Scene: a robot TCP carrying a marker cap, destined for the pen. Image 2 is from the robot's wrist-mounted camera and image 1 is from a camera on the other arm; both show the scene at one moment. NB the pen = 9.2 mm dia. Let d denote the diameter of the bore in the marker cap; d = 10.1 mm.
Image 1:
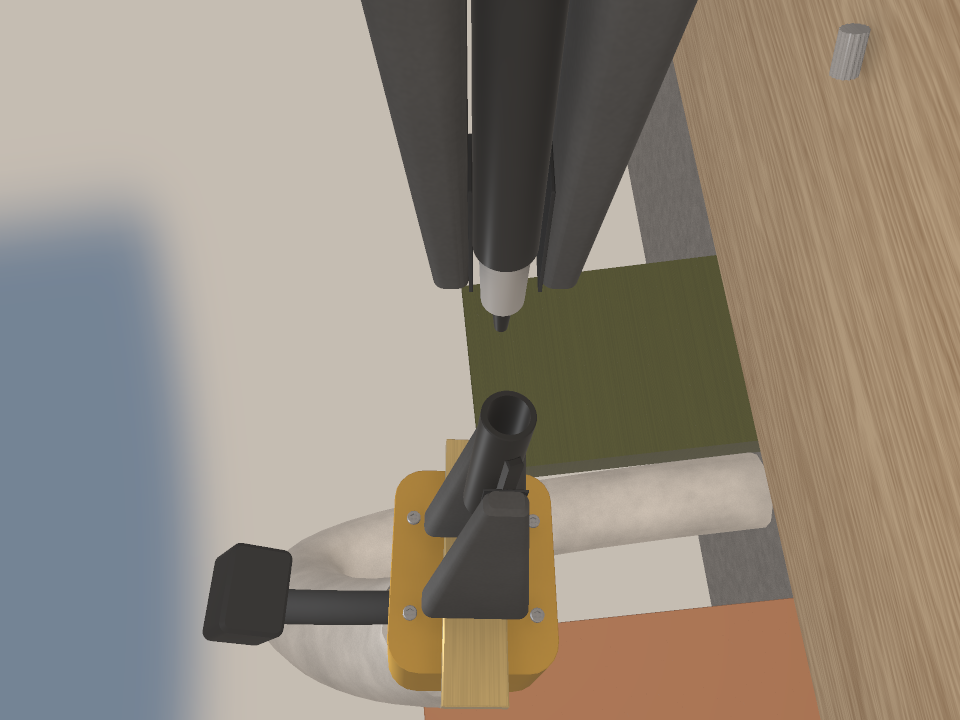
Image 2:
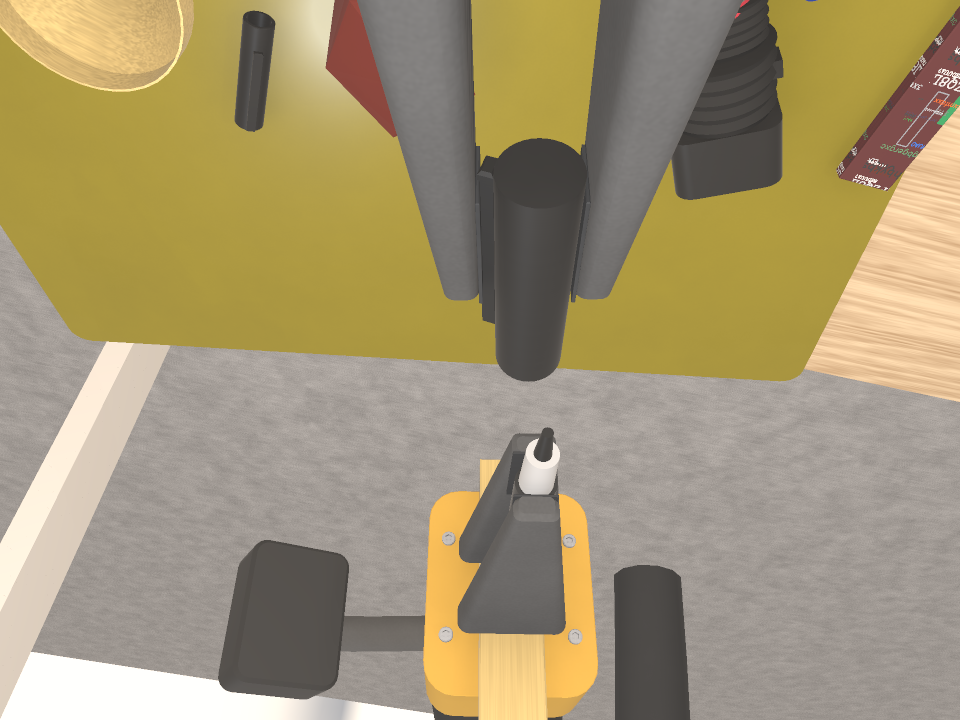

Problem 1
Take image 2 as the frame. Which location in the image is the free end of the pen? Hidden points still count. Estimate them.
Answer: (547, 432)

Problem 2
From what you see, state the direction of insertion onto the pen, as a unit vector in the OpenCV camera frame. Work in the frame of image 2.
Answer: [-0.03, 0.56, 0.83]

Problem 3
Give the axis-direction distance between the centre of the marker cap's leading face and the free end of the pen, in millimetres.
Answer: 27.8 mm

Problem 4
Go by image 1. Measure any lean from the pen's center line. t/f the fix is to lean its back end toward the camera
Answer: false

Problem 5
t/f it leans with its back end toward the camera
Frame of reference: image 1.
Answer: true

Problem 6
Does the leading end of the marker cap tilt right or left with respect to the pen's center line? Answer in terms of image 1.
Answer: right

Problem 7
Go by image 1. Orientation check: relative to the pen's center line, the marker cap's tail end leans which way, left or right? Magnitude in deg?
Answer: left, 4.9 degrees

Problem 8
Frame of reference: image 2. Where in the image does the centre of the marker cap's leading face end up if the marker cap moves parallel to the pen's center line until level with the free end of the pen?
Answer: (516, 421)

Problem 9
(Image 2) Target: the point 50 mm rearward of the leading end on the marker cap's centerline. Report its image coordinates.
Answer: (539, 179)

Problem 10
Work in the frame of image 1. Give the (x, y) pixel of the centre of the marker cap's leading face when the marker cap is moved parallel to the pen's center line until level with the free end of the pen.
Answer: (514, 357)

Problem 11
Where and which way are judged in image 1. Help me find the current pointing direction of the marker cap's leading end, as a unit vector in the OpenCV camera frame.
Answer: [0.09, -0.52, -0.85]

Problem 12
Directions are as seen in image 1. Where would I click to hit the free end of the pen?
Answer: (500, 326)

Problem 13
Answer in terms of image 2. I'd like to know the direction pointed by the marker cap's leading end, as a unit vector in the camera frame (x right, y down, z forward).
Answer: [0.03, 0.48, 0.88]

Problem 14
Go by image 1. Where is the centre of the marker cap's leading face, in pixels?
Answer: (509, 414)

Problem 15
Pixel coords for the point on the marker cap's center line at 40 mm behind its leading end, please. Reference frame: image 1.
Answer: (490, 482)

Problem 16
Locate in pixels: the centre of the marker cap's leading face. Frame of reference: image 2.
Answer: (528, 353)

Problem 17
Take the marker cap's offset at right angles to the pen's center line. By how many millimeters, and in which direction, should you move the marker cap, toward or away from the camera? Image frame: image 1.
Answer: 6.8 mm away from the camera

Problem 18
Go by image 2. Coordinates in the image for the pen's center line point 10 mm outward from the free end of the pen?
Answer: (553, 410)

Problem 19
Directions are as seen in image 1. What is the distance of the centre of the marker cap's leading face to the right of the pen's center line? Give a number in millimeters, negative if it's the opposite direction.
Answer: 3.2

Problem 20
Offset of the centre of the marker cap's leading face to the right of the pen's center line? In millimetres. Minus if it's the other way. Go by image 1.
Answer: 3.2

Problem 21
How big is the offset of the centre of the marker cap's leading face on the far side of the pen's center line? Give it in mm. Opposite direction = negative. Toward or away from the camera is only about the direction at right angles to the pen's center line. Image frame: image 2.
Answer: 1.1

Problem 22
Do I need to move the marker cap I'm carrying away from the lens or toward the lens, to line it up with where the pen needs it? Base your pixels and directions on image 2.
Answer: I need to move it toward the lens.
